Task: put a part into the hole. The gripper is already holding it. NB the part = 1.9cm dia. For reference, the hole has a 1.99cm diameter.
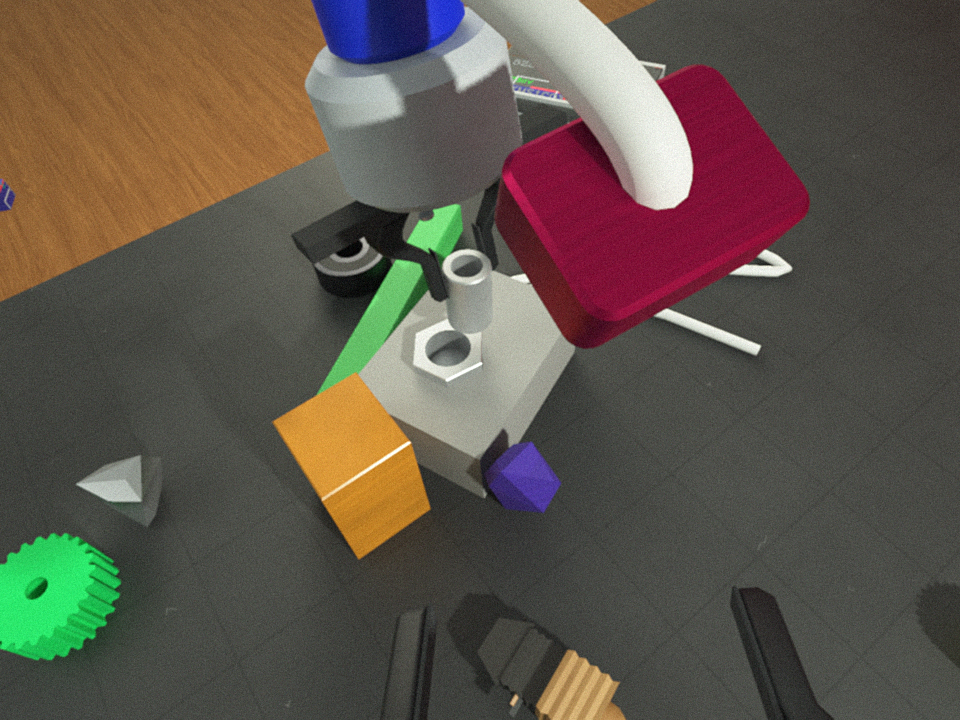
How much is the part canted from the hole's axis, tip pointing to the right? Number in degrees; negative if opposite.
-1

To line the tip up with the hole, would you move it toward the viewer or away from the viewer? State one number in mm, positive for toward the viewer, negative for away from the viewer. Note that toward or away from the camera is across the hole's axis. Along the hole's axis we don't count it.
6.6

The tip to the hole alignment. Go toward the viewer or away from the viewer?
toward

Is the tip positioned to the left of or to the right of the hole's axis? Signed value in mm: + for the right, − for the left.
11.1

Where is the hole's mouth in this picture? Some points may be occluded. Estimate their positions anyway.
(447, 347)

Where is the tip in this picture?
(470, 316)

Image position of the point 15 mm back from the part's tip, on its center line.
(468, 292)

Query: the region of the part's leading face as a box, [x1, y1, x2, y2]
[447, 299, 492, 333]

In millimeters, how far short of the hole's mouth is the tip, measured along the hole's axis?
10.9 mm

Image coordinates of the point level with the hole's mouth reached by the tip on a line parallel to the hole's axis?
(471, 332)
